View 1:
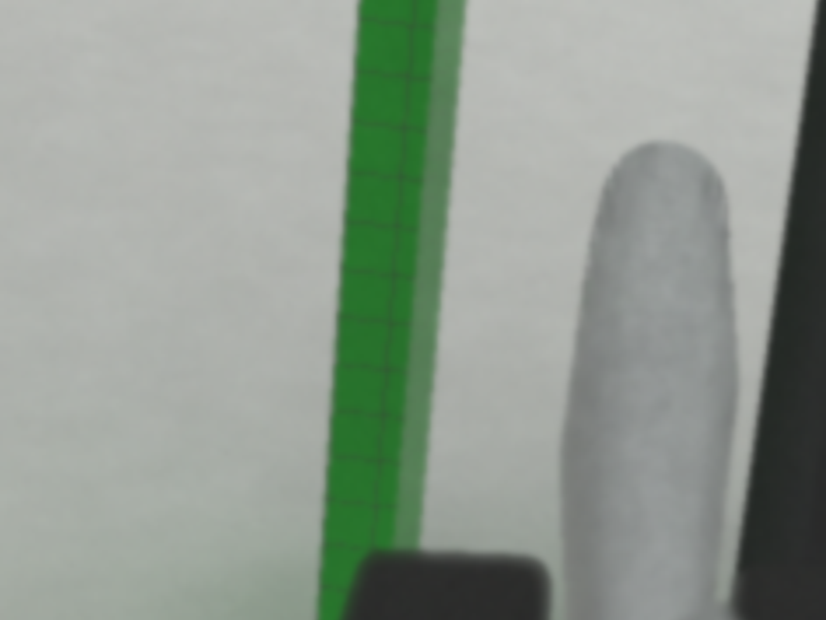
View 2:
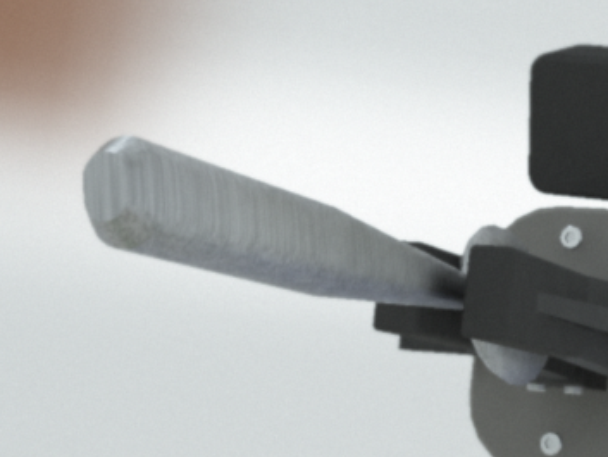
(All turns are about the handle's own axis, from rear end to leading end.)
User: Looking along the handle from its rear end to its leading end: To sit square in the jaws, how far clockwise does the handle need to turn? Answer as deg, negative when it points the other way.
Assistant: -12
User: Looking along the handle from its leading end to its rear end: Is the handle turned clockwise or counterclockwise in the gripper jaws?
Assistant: Counterclockwise
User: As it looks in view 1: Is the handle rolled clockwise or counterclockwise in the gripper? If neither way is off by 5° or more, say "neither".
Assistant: Clockwise
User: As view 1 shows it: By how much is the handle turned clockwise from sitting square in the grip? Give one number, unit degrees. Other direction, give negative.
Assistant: +12
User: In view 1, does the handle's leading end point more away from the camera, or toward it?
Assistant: Away
